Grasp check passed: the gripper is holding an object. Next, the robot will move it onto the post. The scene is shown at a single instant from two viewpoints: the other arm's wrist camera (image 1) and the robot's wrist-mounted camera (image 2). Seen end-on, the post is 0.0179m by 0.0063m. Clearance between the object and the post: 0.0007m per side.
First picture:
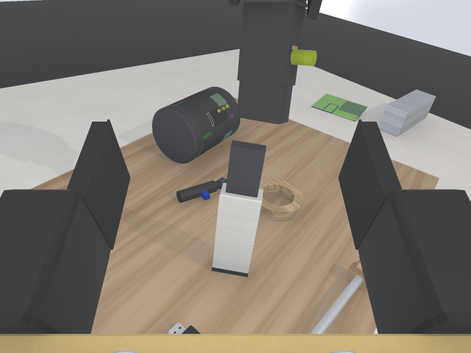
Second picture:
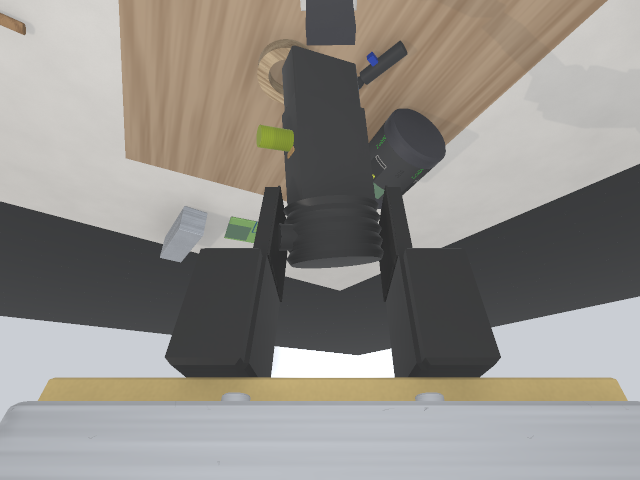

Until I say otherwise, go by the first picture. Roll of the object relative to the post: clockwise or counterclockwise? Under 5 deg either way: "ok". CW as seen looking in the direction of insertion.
clockwise
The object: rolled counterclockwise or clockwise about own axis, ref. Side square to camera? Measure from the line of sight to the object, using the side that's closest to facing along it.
clockwise
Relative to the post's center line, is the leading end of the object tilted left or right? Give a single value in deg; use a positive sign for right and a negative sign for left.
3
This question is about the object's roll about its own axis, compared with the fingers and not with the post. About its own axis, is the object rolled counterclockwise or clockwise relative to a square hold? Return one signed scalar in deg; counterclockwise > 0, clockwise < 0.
-26
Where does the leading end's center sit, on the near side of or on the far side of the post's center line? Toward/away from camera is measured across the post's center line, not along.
far side
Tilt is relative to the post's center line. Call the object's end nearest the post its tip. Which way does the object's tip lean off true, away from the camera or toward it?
Toward
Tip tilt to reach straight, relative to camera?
18° away from the camera.
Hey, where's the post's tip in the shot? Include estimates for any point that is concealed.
(248, 145)
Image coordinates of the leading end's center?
(262, 119)
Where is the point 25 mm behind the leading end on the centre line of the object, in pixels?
(267, 66)
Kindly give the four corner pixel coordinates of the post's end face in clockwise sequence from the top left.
(232, 140), (266, 145), (265, 151), (230, 146)
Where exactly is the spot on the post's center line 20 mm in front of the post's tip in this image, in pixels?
(254, 110)
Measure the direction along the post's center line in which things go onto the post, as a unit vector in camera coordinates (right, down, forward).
[-0.10, 0.80, 0.59]
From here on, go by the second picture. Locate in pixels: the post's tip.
(330, 36)
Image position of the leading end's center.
(318, 66)
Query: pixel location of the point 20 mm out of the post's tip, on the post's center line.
(332, 70)
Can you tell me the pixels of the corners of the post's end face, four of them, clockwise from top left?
(305, 27), (356, 26), (355, 44), (306, 45)
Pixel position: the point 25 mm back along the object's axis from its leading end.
(325, 132)
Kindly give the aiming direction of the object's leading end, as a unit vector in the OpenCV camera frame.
[-0.09, -0.98, 0.20]
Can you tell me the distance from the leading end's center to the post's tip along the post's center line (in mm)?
14.8
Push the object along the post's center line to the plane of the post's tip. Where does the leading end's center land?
(318, 41)
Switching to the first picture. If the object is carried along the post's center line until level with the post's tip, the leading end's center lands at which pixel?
(257, 145)
